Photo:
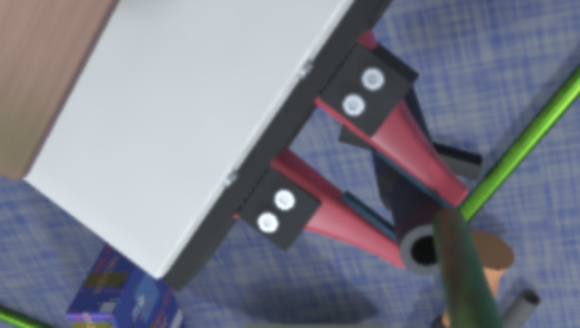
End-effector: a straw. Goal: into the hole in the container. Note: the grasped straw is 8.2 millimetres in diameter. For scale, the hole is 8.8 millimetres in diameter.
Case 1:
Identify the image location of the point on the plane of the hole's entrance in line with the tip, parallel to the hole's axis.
[447, 218]

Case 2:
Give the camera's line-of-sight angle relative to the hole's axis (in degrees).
29.8 deg

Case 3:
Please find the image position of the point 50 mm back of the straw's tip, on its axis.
[462, 276]

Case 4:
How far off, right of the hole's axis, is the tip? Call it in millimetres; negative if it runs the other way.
6.7

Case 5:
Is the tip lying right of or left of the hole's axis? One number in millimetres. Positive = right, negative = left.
6.7

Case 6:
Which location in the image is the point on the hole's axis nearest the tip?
[429, 256]

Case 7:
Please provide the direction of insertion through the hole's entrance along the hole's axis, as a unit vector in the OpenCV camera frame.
[-0.02, -0.51, 0.86]

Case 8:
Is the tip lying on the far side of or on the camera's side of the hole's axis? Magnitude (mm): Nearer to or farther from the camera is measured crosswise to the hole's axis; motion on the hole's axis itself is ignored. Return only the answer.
Camera's side, 7.1 mm

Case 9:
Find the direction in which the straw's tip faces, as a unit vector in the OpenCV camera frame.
[0.08, -0.26, 0.96]

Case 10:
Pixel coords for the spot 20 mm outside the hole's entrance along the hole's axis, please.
[438, 293]

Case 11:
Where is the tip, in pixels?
[449, 224]

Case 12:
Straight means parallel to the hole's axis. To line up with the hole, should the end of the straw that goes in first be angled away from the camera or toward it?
toward

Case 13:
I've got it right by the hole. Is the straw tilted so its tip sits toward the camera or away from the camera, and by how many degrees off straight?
Tip away from the camera, 16.9°

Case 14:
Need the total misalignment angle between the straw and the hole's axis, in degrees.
16.9 deg
